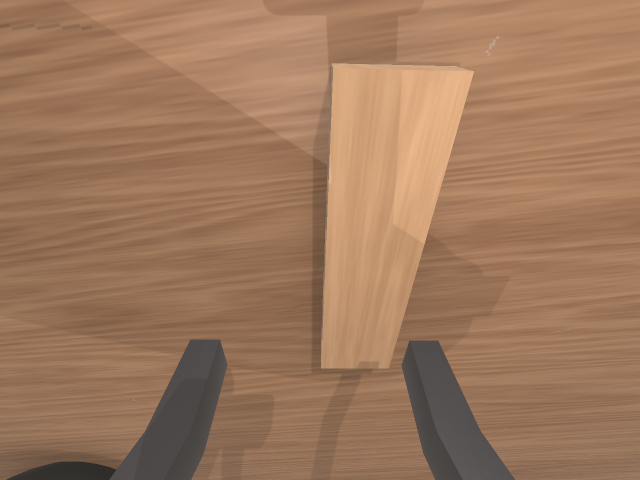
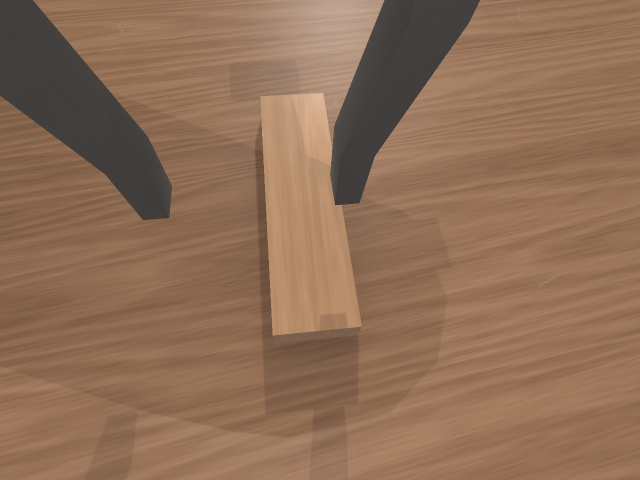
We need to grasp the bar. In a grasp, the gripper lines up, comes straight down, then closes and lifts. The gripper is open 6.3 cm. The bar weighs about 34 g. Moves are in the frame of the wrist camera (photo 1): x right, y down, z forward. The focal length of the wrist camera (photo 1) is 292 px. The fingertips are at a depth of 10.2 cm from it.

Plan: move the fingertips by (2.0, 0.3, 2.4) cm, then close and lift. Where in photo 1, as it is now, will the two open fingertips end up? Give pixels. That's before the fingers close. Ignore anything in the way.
(289, 337) and (436, 338)

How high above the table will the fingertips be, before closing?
1.8 cm

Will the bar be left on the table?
Yes

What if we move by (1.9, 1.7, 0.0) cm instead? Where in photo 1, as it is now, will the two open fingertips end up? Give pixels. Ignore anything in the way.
(277, 401) and (458, 401)

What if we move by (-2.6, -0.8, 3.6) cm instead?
(193, 306) and (327, 307)
